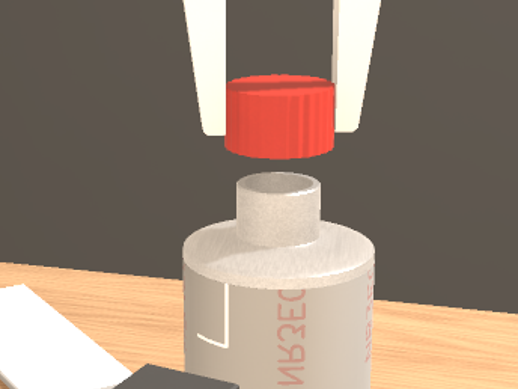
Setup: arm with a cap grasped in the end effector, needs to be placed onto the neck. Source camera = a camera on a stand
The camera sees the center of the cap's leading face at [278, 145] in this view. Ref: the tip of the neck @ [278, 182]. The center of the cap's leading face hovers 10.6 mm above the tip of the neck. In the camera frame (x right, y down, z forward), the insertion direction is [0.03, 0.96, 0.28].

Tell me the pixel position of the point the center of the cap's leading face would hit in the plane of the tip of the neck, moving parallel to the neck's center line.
[278, 182]
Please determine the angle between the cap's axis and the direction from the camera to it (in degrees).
76
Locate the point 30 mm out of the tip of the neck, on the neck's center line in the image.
[279, 75]
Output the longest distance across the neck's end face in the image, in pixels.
81
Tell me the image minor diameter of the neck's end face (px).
22
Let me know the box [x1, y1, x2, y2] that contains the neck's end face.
[238, 172, 318, 193]
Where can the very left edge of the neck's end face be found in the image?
[238, 182]
